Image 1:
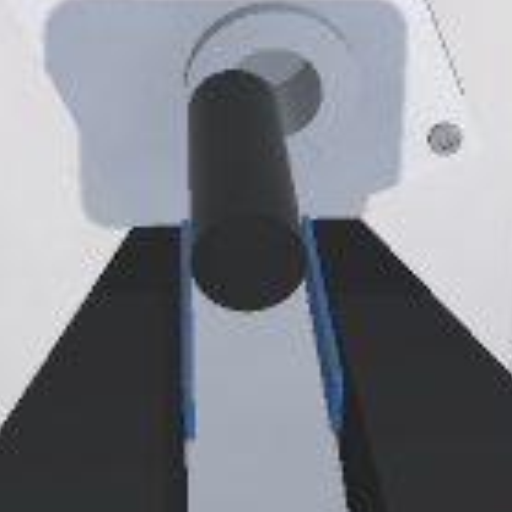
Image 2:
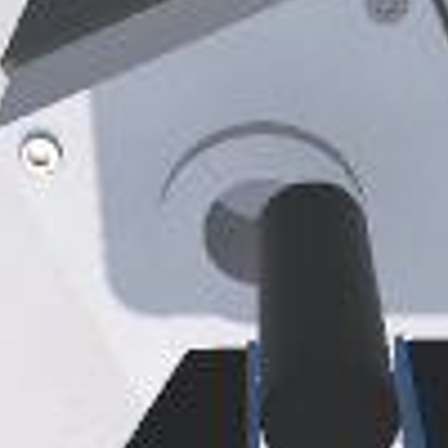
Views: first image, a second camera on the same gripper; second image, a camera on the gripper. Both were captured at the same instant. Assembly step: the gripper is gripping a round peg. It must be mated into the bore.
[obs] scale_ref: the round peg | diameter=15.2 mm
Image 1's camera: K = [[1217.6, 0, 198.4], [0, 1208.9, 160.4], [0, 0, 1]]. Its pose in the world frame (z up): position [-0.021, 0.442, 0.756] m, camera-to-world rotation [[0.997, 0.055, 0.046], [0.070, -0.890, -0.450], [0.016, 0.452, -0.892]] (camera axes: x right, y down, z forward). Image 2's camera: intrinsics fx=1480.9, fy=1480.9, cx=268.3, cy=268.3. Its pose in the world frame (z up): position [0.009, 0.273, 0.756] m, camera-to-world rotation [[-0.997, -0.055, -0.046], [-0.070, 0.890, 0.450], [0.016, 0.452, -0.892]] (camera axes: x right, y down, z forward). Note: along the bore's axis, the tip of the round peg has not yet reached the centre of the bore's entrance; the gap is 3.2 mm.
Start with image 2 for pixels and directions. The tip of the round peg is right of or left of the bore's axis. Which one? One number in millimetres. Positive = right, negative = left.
+6.8
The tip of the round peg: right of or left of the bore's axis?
Right
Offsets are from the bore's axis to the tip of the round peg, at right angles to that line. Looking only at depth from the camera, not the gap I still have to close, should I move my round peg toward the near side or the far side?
Toward the far side.
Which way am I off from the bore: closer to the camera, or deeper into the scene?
Closer to the camera.
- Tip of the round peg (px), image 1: x=233, y=112
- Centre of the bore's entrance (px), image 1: x=272, y=94
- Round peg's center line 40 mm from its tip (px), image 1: x=245, y=233
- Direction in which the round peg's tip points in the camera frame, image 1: [-0.02, -0.45, 0.89]
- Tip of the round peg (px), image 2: x=311, y=231
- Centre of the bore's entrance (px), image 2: x=262, y=233
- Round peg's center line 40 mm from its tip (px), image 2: x=326, y=384
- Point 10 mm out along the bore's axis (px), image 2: x=263, y=265
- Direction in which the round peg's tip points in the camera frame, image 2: [-0.02, -0.45, 0.89]
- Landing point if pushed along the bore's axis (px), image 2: x=310, y=221
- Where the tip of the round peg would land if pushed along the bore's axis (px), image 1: x=232, y=104
